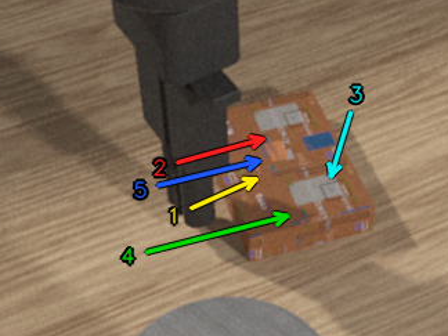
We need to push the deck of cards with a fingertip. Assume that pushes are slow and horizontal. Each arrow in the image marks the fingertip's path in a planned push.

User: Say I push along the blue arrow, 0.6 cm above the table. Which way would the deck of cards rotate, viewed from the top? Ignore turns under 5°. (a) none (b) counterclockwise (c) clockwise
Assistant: c

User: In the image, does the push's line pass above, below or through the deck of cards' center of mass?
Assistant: Above it

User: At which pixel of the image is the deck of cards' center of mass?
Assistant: (282, 171)

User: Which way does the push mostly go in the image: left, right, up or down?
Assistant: right

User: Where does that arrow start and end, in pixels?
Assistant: From (158, 185) to (258, 161)
